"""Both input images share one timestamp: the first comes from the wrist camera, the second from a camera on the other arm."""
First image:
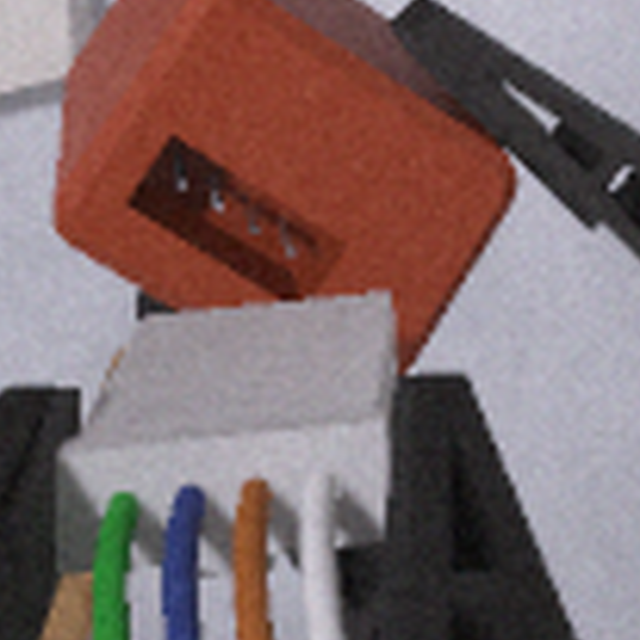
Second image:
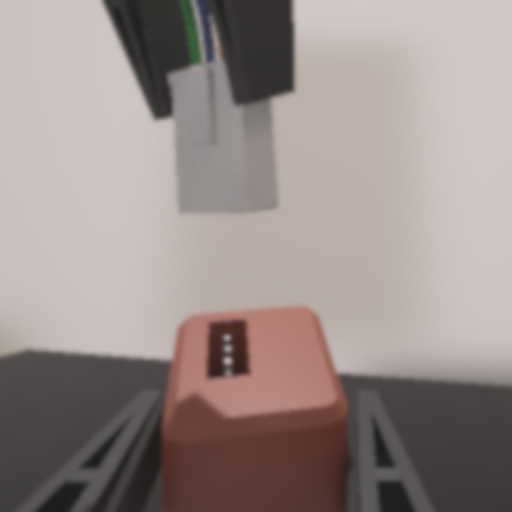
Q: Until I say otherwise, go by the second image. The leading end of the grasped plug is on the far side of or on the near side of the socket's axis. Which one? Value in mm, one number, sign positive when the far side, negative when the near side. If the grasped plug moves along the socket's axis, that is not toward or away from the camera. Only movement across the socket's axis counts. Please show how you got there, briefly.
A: The second image: leading end at x=226, y=210, socket at x=227, y=346
The first image: leading end at x=270, y=346, socket at x=238, y=224
Let g be the gap along the axis, d the offset away from the second image's camera, and s the offset to the right in the second image
s ≈ -0.3 mm
In the second image it looks 21.7 mm out along the axis: 0.89 g + 0.45 d = 21.7
In the first image it looks 9.4 mm out along the axis: 0.34 g - 0.7 d - 0.63 s = 9.4
Solving: g = 24.9 mm, d = -1.1 mm
So: -1.1

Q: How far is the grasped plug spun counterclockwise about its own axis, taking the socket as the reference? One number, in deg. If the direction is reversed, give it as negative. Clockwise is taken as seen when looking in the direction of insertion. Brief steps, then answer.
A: Across its leading end, its midline runs from x=211, y=213 to x=241, y=208
Matched to the socket, that would run from x=207, y=213 to x=246, y=208
So it's rolled about 39° counterclockwise
So: 39

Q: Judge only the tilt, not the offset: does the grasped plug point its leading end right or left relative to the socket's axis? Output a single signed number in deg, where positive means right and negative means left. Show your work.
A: Leading end at x=226, y=210
20 mm back along its center line: x=220, y=98
If it were straight, that would be at x=227, y=98
The difference has a component of 7.4 px left
At about 5.69 px/mm, that's 7.4 / 5.69 = 1.3 mm
Its rear end leans asin(1.3 / 20) = 4° that way, so its leading end points right
So: 4

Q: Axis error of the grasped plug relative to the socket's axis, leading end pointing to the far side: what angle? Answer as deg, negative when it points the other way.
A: -12
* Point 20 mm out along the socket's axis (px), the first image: x=256, y=311
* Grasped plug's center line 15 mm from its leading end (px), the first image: x=245, y=425
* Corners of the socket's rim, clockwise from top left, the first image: x=171, y=134, x=348, y=244, x=304, y=314, x=124, y=204
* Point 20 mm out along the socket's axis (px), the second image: x=228, y=235
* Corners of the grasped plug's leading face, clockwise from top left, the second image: x=177, y=214, x=208, y=209, x=279, y=207, x=248, y=212
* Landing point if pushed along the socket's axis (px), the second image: x=226, y=349
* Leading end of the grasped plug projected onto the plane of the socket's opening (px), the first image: x=246, y=234
